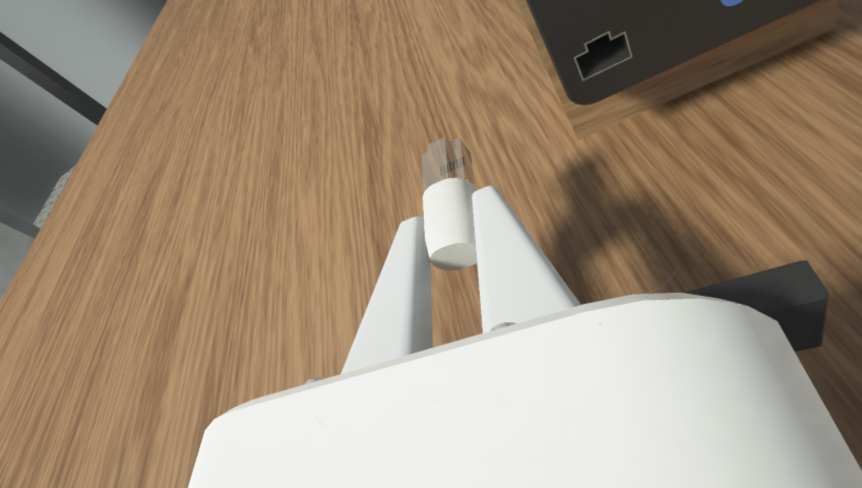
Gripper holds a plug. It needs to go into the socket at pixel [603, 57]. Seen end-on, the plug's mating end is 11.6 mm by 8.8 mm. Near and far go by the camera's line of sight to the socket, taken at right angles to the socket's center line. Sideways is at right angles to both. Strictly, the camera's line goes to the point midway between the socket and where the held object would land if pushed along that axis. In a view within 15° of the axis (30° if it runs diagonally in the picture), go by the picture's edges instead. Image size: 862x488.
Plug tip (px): (446, 153)
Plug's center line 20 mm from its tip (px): (451, 209)
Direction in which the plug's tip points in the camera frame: [-0.05, -0.82, 0.58]

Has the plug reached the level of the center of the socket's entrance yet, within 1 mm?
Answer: No
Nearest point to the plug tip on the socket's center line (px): (614, 80)
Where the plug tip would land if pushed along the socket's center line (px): (444, 129)

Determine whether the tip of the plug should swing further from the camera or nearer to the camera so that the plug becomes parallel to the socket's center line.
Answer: Further

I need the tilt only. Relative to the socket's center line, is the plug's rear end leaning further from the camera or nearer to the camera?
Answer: Further

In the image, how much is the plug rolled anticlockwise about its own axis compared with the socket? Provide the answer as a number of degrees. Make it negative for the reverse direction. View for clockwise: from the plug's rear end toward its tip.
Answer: -1

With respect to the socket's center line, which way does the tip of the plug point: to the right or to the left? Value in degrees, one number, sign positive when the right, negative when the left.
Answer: 0

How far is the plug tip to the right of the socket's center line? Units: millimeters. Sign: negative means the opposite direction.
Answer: -44.6

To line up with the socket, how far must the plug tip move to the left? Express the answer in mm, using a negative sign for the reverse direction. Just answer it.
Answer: -44.6

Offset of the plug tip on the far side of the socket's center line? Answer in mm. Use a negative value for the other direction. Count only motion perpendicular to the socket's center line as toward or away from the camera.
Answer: 6.4
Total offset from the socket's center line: 45.1 mm
